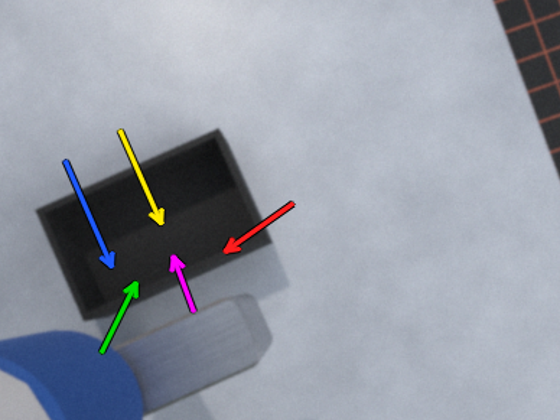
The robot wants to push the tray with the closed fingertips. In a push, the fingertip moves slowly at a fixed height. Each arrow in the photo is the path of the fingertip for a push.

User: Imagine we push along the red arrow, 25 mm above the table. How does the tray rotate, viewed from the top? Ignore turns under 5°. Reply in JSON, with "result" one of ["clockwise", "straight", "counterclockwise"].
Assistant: {"result": "clockwise"}
